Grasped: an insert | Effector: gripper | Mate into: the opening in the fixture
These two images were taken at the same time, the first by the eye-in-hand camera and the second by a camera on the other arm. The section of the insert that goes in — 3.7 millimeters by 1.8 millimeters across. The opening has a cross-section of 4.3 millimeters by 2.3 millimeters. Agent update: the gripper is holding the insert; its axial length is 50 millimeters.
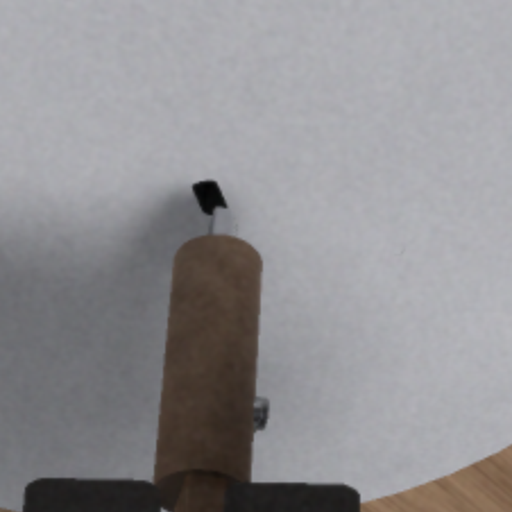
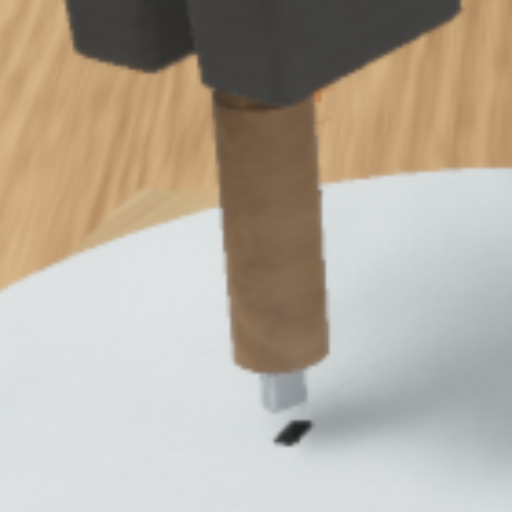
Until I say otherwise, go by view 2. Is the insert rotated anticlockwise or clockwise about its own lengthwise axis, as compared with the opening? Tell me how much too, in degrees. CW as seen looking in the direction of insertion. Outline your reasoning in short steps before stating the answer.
Across its tip, its midline runs from (267, 410) to (302, 397)
Matched to the opening, that would run from (275, 413) to (294, 394)
So it's rolled about 28° clockwise
Final answer: clockwise, 28°

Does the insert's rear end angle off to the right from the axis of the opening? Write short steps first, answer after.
Tip at (285, 404)
20 mm back along its center line: (269, 178)
If it were straight, that would be at (247, 182)
The difference has a component of 22.2 px to the right
At about 12.47 px/mm, that's 22.2 / 12.47 = 1.8 mm
Its rear end leans asin(1.8 / 20) = 5° that way, so its tip points to the left
Final answer: yes

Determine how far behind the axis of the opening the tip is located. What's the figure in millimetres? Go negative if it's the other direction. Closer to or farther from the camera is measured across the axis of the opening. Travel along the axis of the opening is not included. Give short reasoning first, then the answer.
View 2: tip at (285, 404), opening at (293, 432)
View 1: tip at (220, 220), opening at (210, 197)
Let g be the gap along the axis, d the offset away from view 2's camera, and s the offset to the right in view 2
s ≈ -0.3 mm
In view 2 it looks 2.5 mm out along the axis: 0.89 g + 0.46 d = 2.5
In view 1 it looks 1.0 mm across the axis (right is positive): 0.75 d - 0.67 s = 1.0
Solving: g = 2.3 mm, d = 1.1 mm
Final answer: 1.1
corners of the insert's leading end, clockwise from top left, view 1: (214, 205), (235, 209), (227, 235), (207, 232)
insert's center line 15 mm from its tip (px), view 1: (210, 365)
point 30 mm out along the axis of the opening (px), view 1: (206, 485)
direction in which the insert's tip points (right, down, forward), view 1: [0.06, -0.87, 0.49]
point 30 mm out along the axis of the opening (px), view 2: (235, 95)
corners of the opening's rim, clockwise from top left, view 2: (291, 419), (316, 422), (294, 446), (269, 443)
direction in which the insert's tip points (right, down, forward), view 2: [0.03, 0.82, 0.58]
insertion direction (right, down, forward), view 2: [0.11, 0.80, 0.59]
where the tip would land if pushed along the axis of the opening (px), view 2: (289, 427)
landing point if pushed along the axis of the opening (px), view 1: (221, 201)

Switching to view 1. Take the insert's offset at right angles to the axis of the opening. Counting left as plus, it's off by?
-1.0 mm

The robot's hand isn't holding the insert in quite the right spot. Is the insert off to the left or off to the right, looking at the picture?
It's off to the right.
